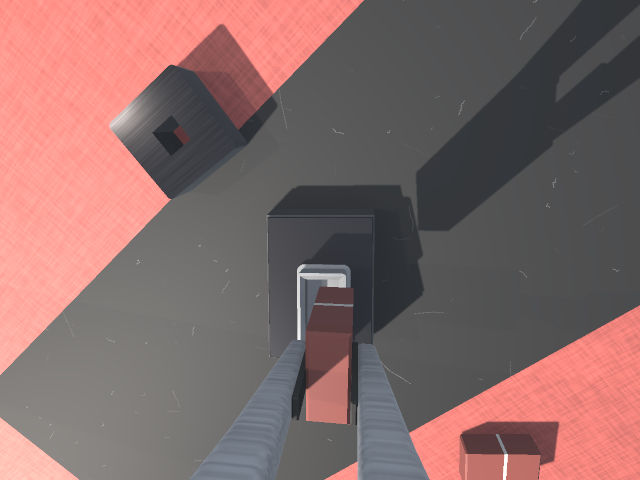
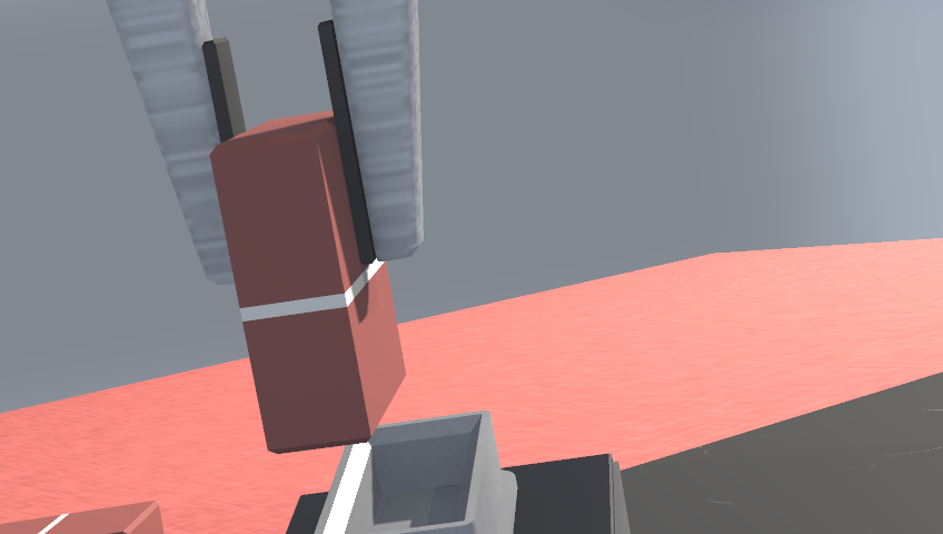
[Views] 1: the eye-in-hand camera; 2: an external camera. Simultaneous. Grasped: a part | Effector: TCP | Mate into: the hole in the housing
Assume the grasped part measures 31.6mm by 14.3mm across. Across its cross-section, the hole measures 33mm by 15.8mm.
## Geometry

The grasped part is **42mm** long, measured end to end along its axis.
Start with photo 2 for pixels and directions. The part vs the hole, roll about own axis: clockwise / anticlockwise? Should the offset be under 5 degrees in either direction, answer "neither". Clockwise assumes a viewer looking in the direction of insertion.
neither
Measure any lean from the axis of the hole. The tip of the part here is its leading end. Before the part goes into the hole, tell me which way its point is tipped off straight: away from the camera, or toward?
Toward
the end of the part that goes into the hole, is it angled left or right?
left
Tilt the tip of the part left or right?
Right
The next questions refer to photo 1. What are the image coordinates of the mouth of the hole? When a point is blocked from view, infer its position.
(321, 315)
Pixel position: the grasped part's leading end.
(336, 321)
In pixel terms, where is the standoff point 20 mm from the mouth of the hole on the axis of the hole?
(316, 331)
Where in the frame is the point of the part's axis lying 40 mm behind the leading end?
(328, 376)
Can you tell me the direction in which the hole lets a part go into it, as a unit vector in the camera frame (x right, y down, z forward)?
[0.11, -0.09, 0.99]
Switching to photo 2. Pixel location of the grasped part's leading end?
(342, 416)
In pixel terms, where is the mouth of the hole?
(407, 472)
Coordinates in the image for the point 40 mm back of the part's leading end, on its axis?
(291, 141)
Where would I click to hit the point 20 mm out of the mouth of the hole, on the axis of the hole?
(380, 344)
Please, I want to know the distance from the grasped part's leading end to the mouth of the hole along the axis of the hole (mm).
10.4 mm
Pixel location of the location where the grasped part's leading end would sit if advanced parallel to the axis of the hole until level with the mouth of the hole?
(356, 482)
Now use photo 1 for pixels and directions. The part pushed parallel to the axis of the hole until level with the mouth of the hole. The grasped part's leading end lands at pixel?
(337, 313)
